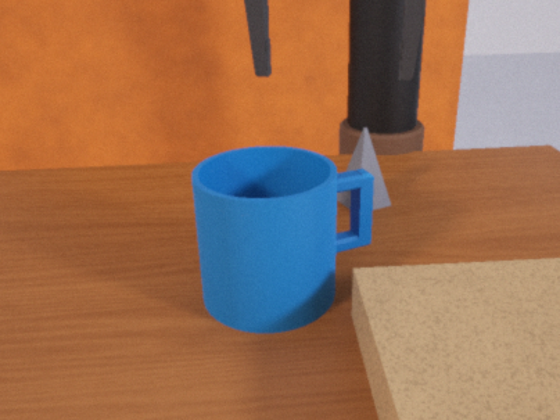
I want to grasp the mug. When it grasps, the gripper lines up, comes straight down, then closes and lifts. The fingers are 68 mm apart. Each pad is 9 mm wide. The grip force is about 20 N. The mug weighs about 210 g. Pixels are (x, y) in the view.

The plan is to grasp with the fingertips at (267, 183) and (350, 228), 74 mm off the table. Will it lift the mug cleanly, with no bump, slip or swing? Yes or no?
Yes
